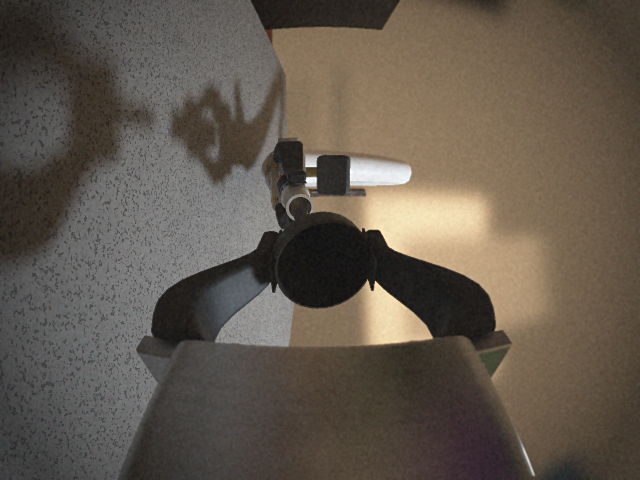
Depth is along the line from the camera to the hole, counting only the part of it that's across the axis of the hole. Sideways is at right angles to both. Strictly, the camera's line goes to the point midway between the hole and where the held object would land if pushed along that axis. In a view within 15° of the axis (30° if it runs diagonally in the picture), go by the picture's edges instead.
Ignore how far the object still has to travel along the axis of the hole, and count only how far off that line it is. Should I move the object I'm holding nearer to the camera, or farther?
I should move it farther.

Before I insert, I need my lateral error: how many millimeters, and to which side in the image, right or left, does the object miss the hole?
1 mm, left
